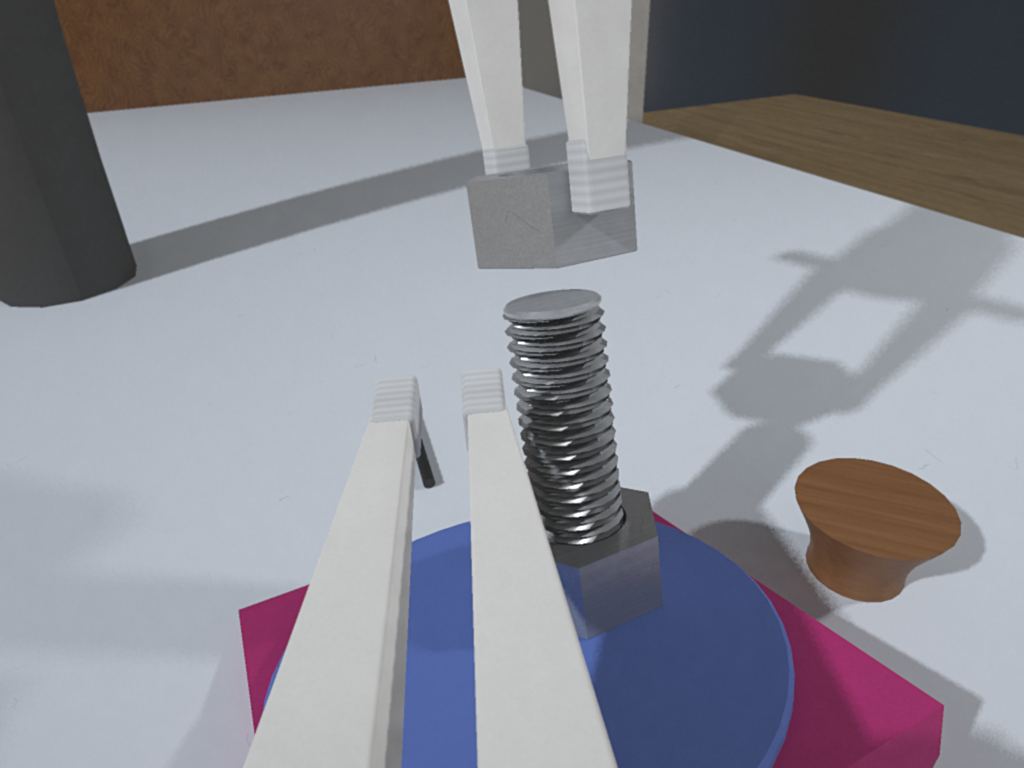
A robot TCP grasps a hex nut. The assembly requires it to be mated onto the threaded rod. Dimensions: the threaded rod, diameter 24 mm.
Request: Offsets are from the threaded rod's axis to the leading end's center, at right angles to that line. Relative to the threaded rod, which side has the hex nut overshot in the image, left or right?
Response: Right

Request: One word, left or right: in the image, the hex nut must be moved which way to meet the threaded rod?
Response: left

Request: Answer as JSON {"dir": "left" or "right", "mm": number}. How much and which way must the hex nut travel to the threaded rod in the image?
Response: {"dir": "left", "mm": 3}

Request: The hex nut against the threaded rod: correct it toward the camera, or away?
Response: toward the camera

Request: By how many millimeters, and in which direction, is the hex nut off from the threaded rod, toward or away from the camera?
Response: 20 mm away from the camera
